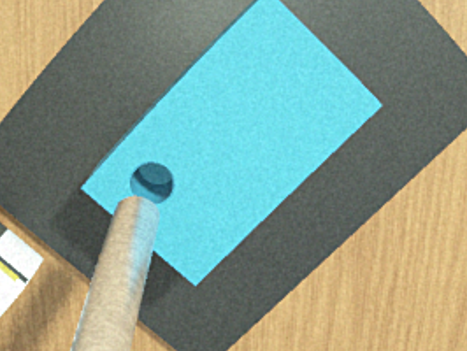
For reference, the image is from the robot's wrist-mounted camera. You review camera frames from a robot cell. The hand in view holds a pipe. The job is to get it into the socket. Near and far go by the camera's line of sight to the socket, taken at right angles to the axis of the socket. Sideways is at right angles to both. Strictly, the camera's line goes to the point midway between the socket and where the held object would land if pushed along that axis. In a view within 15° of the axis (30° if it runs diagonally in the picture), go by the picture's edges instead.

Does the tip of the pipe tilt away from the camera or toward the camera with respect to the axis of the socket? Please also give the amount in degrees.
17° toward
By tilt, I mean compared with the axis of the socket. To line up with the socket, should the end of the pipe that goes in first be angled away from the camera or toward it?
away
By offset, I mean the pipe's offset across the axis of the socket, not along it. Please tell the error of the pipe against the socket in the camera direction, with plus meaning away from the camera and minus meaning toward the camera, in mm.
+2.0 mm
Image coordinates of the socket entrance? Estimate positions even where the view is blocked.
(151, 184)
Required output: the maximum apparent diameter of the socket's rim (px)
43
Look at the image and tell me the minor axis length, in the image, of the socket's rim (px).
41
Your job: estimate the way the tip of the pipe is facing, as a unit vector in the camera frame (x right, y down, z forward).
[0.05, -0.68, 0.73]
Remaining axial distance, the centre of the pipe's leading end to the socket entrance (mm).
18.3 mm
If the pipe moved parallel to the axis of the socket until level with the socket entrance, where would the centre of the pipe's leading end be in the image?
(145, 191)
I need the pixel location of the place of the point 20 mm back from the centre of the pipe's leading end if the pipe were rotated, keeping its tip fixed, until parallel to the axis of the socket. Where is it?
(125, 249)
